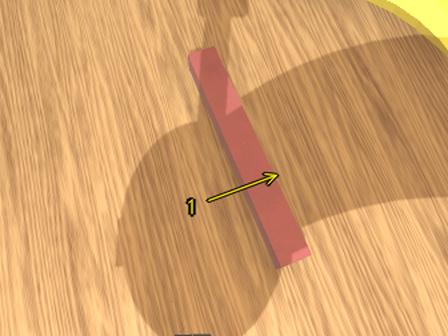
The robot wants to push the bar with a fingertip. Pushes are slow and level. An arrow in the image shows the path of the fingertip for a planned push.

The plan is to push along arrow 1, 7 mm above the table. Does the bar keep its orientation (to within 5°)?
No
